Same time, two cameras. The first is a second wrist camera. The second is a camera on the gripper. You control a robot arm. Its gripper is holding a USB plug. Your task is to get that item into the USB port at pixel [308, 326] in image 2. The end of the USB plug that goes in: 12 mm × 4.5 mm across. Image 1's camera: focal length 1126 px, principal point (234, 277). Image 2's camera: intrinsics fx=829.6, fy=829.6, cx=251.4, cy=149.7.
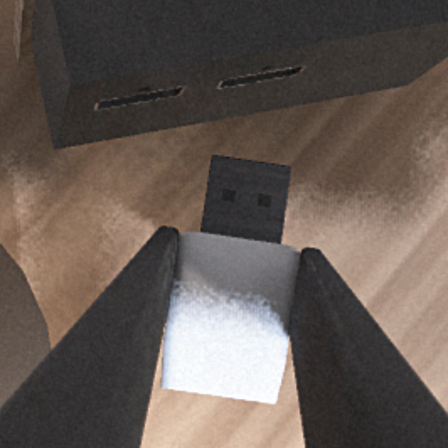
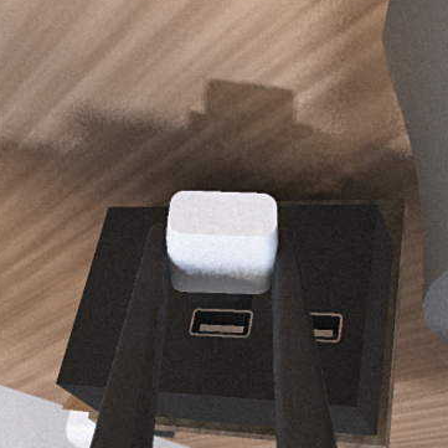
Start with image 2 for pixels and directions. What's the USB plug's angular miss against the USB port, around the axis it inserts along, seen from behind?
9 degrees counterclockwise
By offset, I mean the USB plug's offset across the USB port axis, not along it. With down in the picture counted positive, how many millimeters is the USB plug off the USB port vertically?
-2.6 mm
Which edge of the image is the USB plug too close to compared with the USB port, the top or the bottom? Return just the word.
top
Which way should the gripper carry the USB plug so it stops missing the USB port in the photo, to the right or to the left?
It should carry it to the right.
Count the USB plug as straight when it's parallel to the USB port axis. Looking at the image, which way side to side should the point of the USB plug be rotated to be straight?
Right
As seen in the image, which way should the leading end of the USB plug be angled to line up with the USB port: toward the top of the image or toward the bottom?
bottom
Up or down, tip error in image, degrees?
Up 3°
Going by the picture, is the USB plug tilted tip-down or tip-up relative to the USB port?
tip-up
